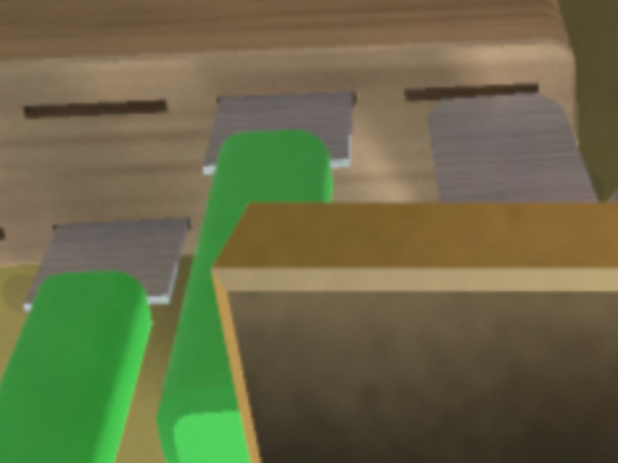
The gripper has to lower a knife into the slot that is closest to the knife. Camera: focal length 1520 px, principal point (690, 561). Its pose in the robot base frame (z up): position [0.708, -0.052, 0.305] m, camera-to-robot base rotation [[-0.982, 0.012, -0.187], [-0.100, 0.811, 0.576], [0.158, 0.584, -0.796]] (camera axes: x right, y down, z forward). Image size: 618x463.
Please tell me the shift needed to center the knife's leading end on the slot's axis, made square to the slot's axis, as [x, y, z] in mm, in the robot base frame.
[2.6, 2.5, 0.0]
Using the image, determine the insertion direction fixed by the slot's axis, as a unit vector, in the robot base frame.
[0.00, 0.00, -1.00]
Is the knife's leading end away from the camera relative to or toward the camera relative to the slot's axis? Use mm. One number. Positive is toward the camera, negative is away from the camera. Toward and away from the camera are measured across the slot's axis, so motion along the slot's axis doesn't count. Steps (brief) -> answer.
Leading end at (491, 98), slot at (472, 92)
Gap along the axis ≈ 9.8 mm
Pushed straight in, it lands at (488, 78)
Its miss has a component of 12.4 px toward the camera
Scale that way ≈ 5.93 px/mm
Offset = 12.4 / 5.93 = 2.1 mm
Final answer: 2.1
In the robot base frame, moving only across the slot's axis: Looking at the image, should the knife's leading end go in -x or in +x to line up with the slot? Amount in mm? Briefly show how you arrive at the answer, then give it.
Move right ≈ -3.0 mm, along [-0.99, -0.16, 0.00]
Move away from the camera ≈ 2.1 mm, along [-0.16, 0.99, 0.00]
x: -3.0 × -0.99 + 2.1 × -0.16 = 2.6 mm
Final answer: 2.6 mm +x
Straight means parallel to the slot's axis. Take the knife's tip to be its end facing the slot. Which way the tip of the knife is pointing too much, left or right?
It points too much to the left.
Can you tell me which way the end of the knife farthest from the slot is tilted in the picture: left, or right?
Right
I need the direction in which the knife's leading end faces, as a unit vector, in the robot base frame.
[0.03, 0.01, -1.00]
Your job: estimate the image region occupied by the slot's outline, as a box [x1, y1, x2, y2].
[404, 82, 539, 101]
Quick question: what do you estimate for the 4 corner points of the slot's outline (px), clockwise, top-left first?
(404, 88), (538, 82), (539, 95), (405, 101)
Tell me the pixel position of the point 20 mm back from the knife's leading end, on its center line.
(502, 141)
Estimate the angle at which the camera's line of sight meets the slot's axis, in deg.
19
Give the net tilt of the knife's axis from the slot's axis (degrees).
2
